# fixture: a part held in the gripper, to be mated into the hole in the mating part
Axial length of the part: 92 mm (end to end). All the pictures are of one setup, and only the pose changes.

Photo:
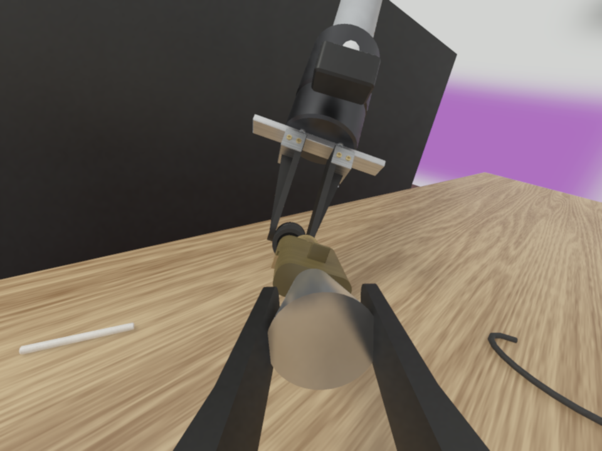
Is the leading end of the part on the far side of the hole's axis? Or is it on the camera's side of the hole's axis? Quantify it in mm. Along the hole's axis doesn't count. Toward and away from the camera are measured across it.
camera's side, 2 mm

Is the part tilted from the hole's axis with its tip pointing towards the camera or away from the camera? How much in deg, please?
towards, 3 deg

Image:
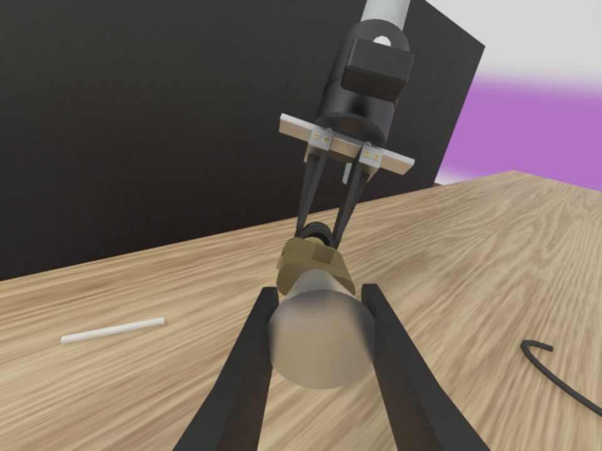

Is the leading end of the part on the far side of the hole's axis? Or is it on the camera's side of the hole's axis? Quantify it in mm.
camera's side, 1 mm

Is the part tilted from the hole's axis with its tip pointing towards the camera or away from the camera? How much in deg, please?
towards, 1 deg

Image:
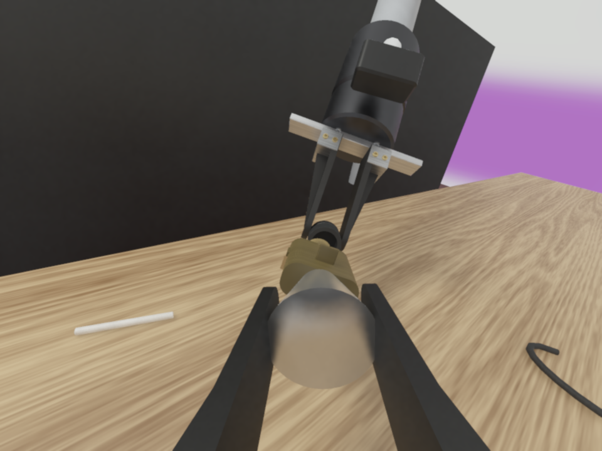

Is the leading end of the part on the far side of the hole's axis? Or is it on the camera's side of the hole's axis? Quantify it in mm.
0 mm

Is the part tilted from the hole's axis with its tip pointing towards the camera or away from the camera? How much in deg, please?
0 deg

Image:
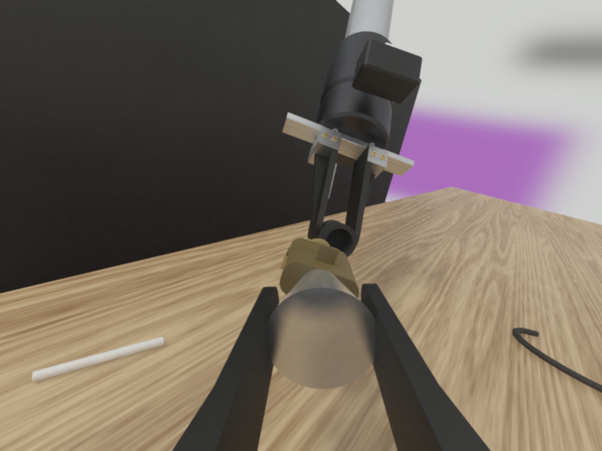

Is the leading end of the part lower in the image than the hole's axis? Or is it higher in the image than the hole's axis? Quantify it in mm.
lower, 5 mm

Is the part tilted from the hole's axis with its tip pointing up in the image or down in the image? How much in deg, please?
up, 4 deg

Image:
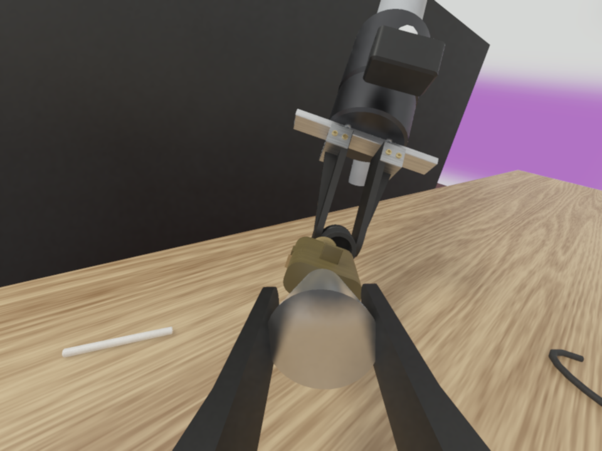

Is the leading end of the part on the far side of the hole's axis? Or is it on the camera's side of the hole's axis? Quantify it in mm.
camera's side, 2 mm

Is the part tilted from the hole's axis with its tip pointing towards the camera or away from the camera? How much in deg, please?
towards, 1 deg

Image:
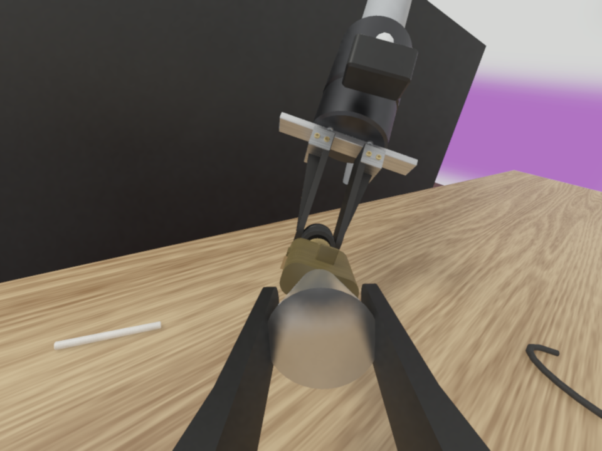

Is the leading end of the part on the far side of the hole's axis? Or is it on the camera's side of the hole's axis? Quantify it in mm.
0 mm

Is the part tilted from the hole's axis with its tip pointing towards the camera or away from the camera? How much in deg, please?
0 deg
